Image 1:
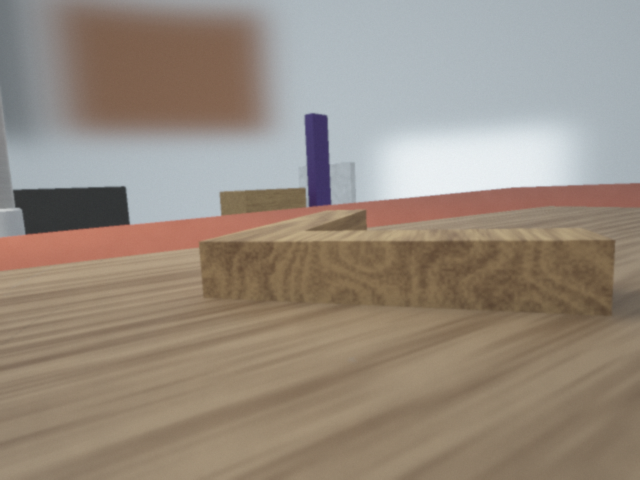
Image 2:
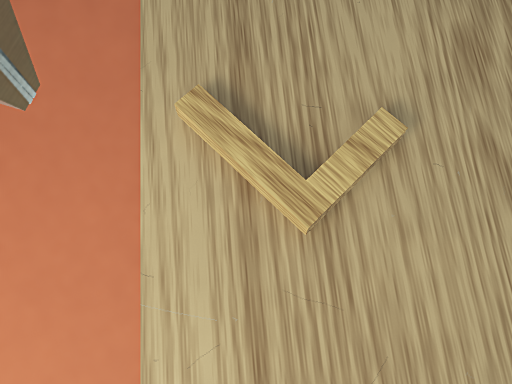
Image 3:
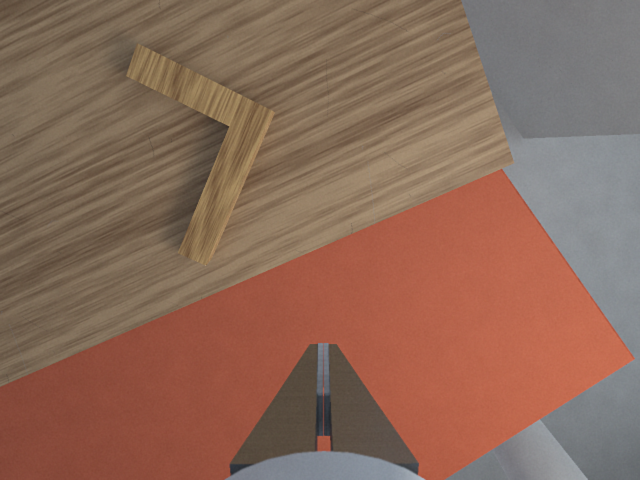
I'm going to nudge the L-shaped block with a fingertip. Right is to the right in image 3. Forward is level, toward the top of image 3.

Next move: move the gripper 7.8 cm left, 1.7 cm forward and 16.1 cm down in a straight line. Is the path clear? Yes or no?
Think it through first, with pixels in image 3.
Path of the gripper's tip: [323, 361] to [220, 227]
Height above the table: 16.9 cm to 0.8 cm
After 17.2 cm, a finger hits the L-shaped block at [218, 235].
Answer: No
